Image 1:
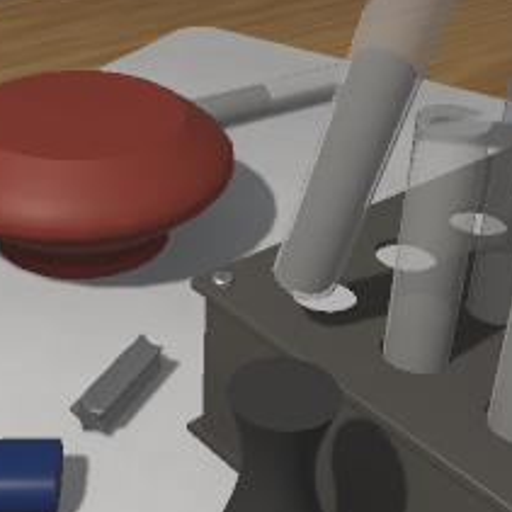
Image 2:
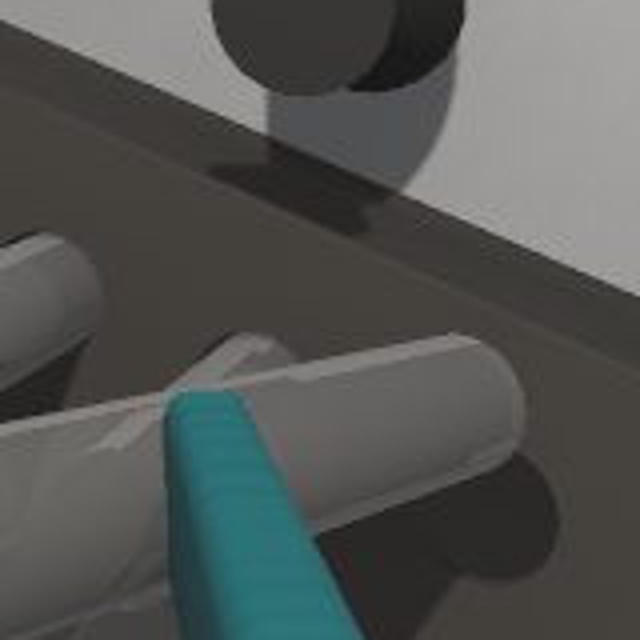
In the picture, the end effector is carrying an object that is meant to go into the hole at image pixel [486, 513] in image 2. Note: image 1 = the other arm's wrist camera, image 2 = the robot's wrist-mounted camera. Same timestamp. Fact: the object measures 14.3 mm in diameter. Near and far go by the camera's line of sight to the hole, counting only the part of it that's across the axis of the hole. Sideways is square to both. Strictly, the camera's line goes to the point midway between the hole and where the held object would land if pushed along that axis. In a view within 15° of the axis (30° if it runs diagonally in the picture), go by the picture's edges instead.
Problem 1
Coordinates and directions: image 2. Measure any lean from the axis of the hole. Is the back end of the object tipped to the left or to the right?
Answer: left
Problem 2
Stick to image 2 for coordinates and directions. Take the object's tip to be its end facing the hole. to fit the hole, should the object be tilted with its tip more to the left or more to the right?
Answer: left
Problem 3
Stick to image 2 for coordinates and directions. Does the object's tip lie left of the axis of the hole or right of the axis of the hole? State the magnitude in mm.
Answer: left, 7 mm
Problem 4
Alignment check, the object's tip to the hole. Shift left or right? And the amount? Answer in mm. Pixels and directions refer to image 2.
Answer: right, 7 mm
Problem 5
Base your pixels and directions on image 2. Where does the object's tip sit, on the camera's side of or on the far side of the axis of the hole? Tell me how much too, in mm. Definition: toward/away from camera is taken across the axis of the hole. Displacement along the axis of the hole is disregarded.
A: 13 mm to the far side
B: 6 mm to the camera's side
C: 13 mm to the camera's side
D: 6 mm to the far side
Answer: C
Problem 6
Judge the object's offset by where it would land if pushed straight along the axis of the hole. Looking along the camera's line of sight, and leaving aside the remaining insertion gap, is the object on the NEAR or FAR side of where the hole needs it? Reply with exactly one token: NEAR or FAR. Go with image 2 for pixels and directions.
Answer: NEAR
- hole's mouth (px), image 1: [324, 291]
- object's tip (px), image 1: [303, 278]
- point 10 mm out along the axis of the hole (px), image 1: [328, 255]
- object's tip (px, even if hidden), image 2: [464, 402]
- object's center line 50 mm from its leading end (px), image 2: [248, 463]
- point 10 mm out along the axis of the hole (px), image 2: [476, 538]
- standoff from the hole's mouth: 12 mm
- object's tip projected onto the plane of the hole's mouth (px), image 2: [476, 379]
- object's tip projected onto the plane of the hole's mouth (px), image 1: [299, 323]
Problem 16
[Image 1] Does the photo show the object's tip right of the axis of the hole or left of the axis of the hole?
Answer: left
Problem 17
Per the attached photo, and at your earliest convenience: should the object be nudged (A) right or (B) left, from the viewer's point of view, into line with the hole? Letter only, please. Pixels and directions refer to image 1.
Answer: A
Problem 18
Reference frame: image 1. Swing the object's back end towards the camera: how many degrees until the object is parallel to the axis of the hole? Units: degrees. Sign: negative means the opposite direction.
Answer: -10
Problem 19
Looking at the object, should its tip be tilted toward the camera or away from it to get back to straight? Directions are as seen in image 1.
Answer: toward
